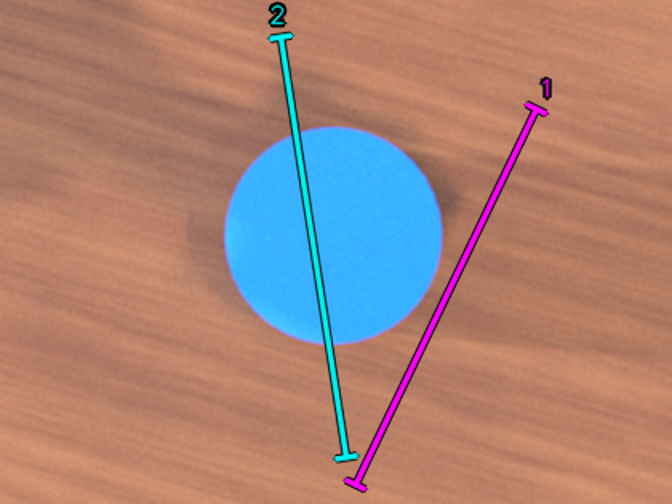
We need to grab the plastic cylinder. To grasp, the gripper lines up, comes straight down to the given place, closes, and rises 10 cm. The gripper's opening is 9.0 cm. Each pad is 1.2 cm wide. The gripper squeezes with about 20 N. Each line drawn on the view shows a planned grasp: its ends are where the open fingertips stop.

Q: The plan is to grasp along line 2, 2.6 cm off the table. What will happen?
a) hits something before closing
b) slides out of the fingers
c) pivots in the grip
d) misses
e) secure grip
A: e
